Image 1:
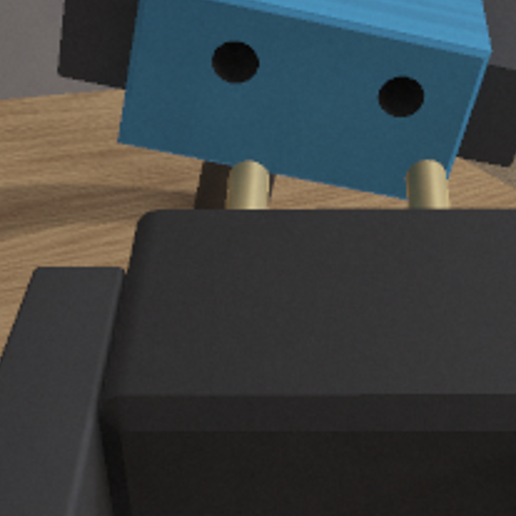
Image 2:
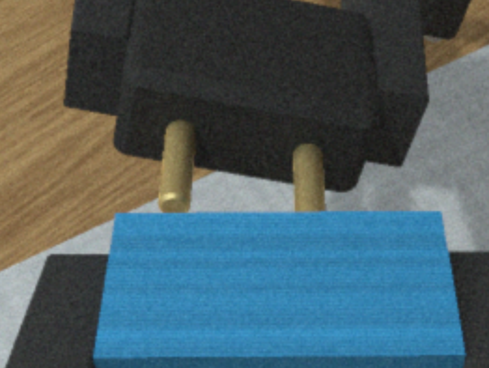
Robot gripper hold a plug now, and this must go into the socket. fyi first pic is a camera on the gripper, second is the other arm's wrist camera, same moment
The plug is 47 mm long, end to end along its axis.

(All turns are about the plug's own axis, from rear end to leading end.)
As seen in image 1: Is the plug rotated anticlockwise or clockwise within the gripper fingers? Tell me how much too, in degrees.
0°
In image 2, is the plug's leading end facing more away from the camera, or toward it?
Toward
